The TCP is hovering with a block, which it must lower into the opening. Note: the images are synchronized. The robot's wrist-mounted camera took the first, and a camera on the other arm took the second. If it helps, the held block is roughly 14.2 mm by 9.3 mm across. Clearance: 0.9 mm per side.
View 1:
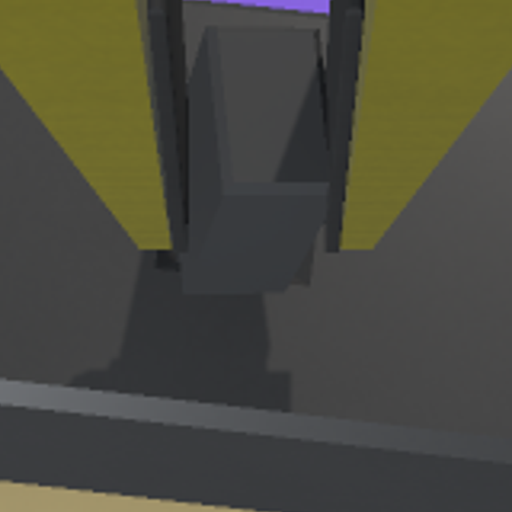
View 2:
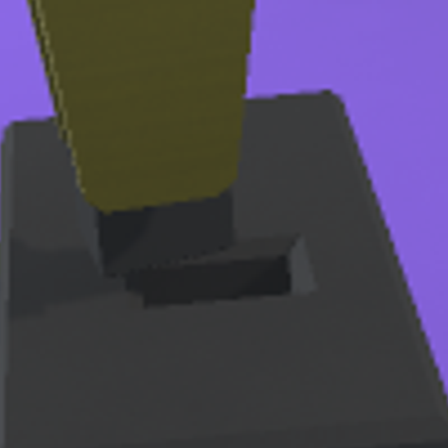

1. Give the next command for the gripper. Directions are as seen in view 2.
Swing the block's top 12° further from the camera, pivoting on its lower end. Roll it 13° clockwise, as seen from its top. Move the block 6.1 mm to the right and 0.9 mm nearer to the camera. Then guide it straight in.
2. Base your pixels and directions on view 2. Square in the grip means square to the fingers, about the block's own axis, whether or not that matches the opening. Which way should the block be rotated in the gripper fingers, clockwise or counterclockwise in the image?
Clockwise
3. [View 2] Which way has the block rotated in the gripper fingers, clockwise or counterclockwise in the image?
Counterclockwise
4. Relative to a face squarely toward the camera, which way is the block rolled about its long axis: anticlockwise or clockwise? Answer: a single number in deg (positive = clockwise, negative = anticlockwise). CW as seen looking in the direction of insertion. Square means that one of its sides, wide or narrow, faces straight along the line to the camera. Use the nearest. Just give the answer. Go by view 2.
-14
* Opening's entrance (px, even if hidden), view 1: (245, 181)
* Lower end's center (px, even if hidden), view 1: (225, 222)
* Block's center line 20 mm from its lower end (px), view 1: (272, 110)
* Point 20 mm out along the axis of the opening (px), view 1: (243, 57)
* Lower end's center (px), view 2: (157, 243)
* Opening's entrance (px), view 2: (217, 270)
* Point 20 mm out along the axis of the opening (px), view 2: (203, 91)
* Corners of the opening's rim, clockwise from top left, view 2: (139, 255), (288, 241), (299, 286), (143, 301)
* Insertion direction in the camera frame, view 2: [0.10, 0.88, 0.46]
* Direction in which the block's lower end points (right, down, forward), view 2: [0.10, 0.77, 0.63]
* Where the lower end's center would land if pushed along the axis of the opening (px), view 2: (159, 271)
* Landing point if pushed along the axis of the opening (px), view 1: (225, 239)
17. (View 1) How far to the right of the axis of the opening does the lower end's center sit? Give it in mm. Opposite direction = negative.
-1.9
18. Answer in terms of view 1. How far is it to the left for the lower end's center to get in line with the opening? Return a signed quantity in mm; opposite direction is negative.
-1.9
